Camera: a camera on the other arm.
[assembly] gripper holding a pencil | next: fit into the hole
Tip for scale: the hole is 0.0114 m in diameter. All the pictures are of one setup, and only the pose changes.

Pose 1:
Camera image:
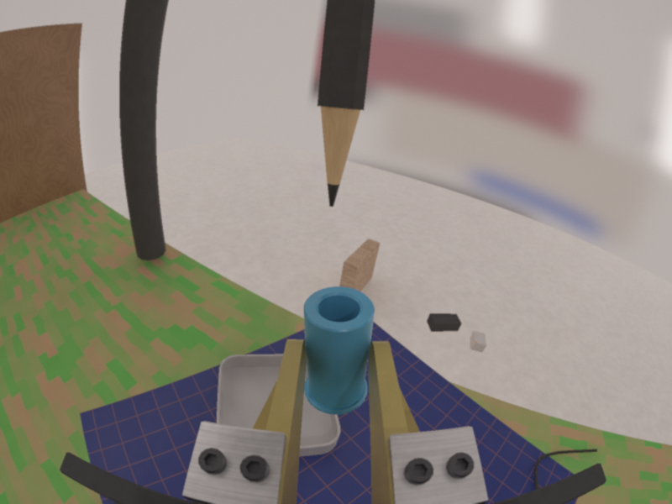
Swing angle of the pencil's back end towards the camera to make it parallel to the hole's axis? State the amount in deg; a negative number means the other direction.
0.1

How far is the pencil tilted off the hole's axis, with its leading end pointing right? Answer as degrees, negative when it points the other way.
-4.0

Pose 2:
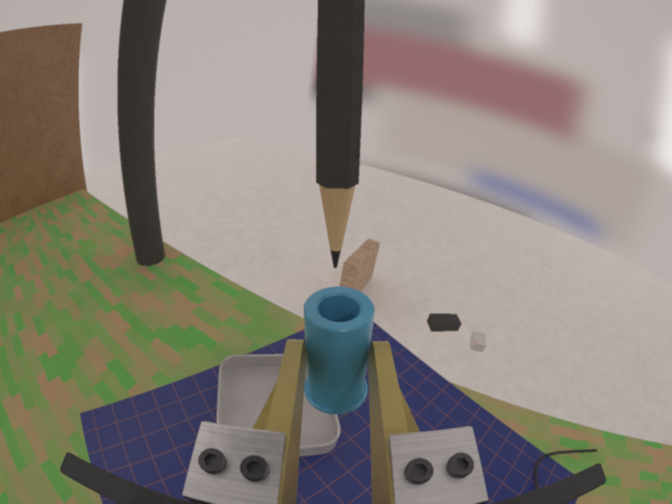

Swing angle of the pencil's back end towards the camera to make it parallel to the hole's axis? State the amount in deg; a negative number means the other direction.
0.0

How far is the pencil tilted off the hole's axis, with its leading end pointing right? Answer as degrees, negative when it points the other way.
0.0

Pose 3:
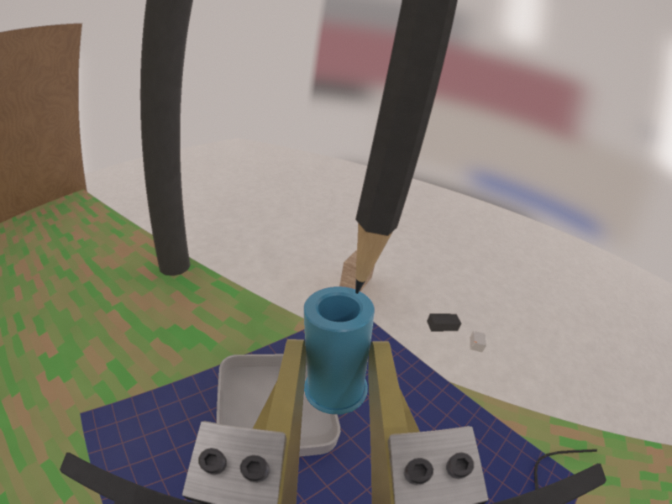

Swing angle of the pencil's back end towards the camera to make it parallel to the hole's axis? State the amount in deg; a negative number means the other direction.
-8.7

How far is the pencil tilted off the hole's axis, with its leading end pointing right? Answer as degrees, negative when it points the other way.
-8.3
